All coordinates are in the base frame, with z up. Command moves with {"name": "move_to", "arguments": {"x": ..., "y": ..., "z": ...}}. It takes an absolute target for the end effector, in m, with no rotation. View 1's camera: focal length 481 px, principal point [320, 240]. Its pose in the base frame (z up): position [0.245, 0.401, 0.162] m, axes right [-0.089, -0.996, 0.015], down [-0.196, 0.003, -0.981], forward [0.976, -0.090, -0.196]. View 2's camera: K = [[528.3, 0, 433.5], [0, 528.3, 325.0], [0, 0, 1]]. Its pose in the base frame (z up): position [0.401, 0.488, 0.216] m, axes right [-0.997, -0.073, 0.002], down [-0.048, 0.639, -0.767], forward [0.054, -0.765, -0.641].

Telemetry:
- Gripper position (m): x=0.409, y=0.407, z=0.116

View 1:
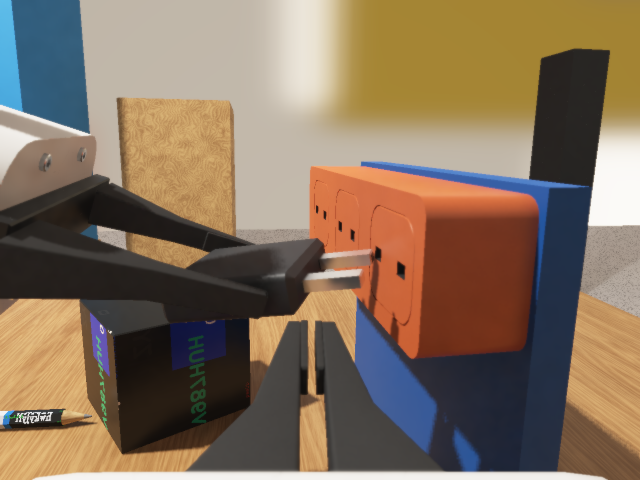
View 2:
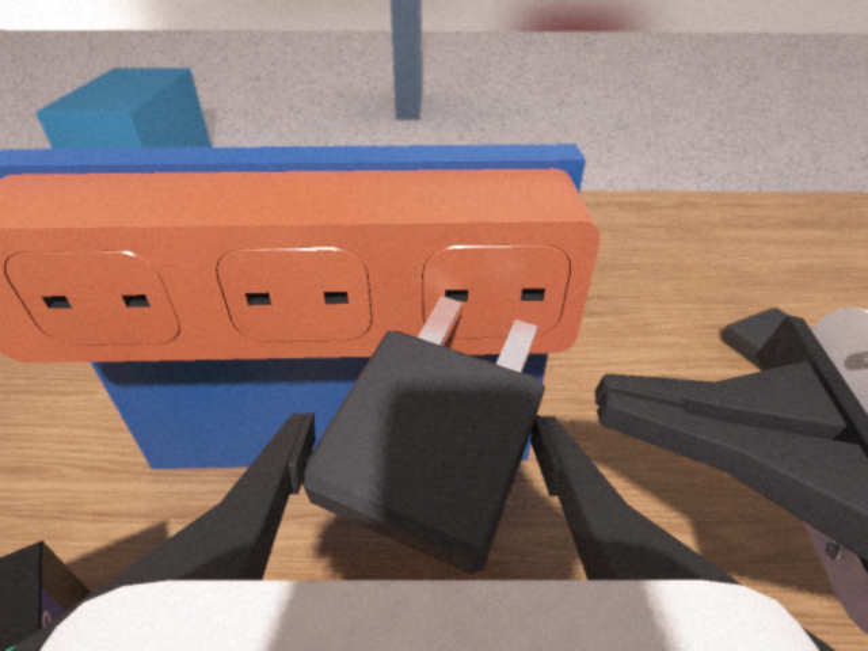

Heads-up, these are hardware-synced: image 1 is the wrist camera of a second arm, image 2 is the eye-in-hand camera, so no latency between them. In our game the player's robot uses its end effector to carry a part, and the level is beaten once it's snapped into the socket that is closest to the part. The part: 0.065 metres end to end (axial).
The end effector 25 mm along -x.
{"name": "move_to", "arguments": {"x": 0.384, "y": 0.407, "z": 0.116}}
